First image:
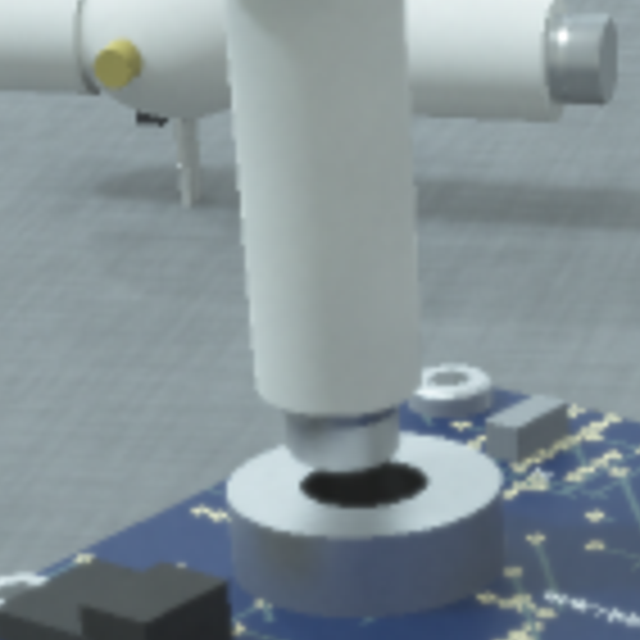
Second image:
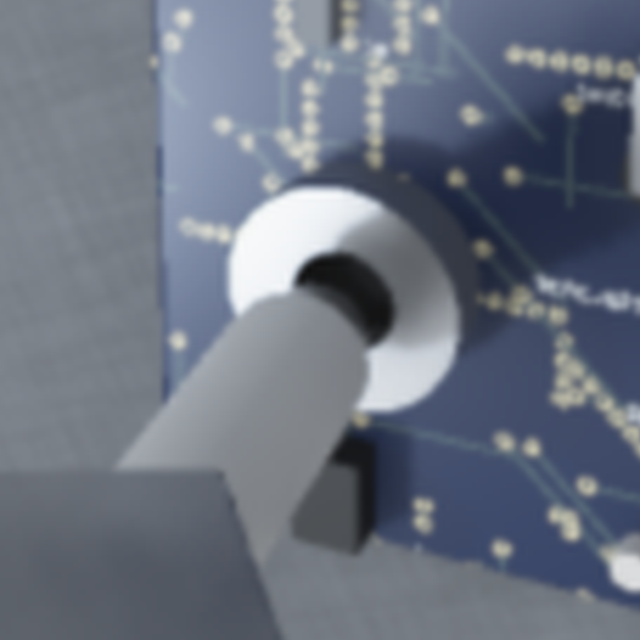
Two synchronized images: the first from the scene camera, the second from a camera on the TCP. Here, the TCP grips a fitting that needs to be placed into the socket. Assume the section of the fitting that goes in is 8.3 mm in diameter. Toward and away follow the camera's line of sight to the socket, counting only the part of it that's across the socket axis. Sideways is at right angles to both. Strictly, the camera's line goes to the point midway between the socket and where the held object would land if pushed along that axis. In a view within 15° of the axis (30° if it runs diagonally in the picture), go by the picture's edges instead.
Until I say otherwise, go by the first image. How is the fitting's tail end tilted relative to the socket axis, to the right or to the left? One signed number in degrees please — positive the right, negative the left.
1
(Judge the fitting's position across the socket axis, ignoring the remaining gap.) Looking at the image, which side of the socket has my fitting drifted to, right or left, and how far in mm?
Left, 1 mm
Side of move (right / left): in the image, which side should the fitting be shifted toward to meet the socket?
Right
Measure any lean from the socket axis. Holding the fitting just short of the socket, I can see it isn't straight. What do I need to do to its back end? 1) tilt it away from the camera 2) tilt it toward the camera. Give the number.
1
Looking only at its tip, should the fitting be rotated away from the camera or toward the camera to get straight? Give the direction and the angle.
Toward the camera, 3°
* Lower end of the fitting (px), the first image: (344, 448)
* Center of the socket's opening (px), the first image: (364, 483)
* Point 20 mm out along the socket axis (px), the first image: (344, 215)
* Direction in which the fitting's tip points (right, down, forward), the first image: [-0.01, 0.82, 0.58]
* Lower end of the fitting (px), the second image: (320, 327)
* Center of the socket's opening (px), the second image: (341, 301)
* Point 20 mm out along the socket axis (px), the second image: (245, 414)
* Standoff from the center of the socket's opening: 3 mm
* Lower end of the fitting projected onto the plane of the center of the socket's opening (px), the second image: (333, 312)
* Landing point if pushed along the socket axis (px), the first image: (347, 486)
